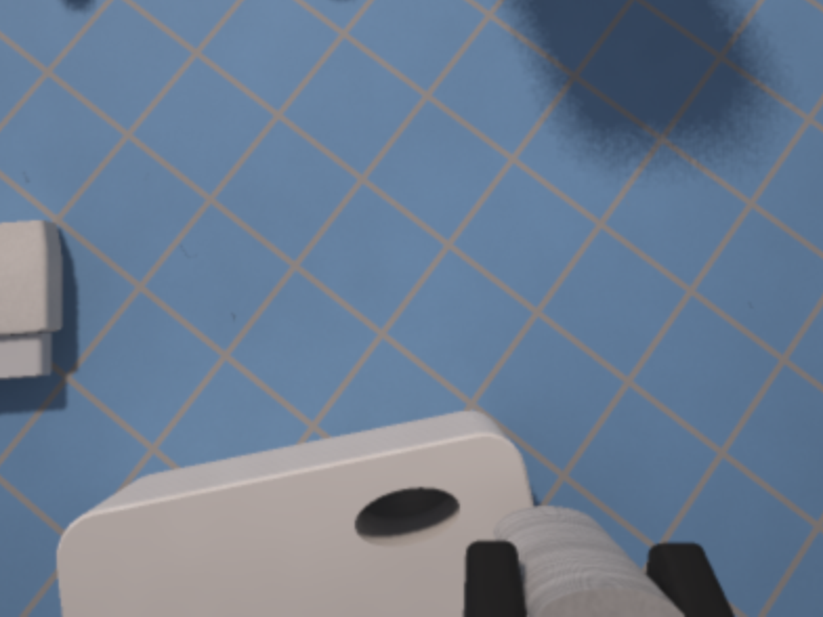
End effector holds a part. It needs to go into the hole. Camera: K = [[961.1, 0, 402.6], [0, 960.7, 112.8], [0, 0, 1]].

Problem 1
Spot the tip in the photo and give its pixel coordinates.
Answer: [547, 533]
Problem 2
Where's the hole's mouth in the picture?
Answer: [407, 516]
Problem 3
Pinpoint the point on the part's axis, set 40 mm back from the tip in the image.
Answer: [598, 608]
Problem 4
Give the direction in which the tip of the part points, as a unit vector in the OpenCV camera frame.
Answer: [-0.01, 0.20, 0.98]
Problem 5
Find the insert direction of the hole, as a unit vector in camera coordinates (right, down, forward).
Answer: [0.00, 0.20, 0.98]
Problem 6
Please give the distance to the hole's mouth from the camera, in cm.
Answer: 17.8 cm
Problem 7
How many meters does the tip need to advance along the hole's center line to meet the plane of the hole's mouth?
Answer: Can't tell exactly from nearly end-on: probably 0.000 to 0.016 m. A side view would help.
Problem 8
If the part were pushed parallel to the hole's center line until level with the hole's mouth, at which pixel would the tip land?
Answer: [539, 520]
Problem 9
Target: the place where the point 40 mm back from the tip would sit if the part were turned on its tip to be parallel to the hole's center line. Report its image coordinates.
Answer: [598, 608]
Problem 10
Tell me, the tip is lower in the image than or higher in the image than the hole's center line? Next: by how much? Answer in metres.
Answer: Lower, 0.001 m
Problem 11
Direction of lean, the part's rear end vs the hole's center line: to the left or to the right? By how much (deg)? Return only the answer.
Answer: 0°
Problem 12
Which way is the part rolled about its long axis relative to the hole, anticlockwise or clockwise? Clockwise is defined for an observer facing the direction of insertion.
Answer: Clockwise
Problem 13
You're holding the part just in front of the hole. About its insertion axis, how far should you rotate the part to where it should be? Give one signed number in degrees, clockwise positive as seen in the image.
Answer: -12°
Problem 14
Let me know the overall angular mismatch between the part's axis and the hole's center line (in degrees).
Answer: 0°
